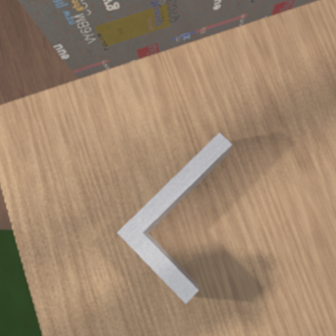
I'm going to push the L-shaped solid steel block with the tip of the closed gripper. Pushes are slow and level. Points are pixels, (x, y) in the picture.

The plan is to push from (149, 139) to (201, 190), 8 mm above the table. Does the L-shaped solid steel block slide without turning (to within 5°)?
No
